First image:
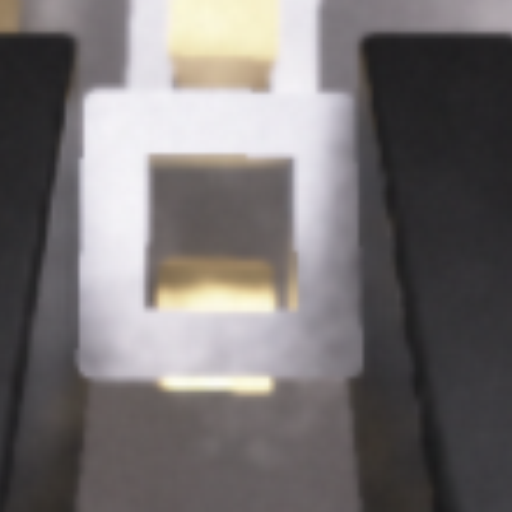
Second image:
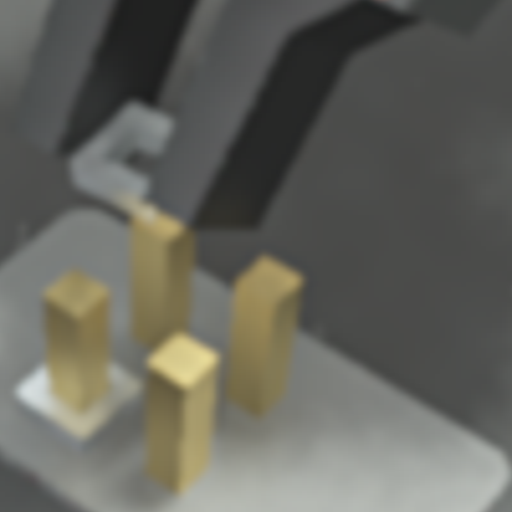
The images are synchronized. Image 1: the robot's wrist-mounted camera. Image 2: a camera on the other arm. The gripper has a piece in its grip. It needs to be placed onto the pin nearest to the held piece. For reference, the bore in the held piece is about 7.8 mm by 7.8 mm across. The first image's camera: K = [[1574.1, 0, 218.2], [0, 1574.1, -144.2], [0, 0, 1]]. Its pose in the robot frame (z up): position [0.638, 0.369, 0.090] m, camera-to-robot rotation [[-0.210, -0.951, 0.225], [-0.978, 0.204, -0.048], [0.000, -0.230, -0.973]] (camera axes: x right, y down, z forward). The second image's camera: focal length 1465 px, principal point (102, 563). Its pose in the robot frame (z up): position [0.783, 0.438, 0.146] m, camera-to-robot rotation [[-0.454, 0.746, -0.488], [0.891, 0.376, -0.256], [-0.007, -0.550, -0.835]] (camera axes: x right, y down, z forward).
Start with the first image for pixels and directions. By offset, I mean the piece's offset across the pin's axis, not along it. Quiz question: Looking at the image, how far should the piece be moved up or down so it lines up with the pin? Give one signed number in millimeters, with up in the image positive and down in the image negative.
-5.3 mm

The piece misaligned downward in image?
No

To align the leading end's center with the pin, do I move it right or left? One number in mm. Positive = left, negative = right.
0.1

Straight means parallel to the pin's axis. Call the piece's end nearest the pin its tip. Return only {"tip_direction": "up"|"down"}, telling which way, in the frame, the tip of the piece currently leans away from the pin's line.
{"tip_direction": "down"}

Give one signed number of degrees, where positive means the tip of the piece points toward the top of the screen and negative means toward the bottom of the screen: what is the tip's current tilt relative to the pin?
-6

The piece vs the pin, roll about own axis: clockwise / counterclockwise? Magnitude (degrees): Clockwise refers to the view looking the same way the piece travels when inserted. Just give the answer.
2° counterclockwise
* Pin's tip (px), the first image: (214, 326)
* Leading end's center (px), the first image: (215, 238)
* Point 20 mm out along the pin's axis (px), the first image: (213, 351)
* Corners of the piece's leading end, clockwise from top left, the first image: (85, 104), (344, 106), (351, 378), (78, 379)
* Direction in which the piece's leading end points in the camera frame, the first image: [-0.07, 0.32, 0.94]
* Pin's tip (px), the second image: (164, 218)
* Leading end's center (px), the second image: (143, 173)
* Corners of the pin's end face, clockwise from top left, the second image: (131, 220), (161, 195), (196, 216), (167, 241)
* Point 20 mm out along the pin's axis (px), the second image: (168, 111)
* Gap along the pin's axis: 12.4 mm
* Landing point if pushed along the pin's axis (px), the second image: (141, 237)
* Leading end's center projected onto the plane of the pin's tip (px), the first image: (216, 237)

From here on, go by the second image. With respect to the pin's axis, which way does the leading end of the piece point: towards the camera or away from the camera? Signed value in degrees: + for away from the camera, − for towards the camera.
2
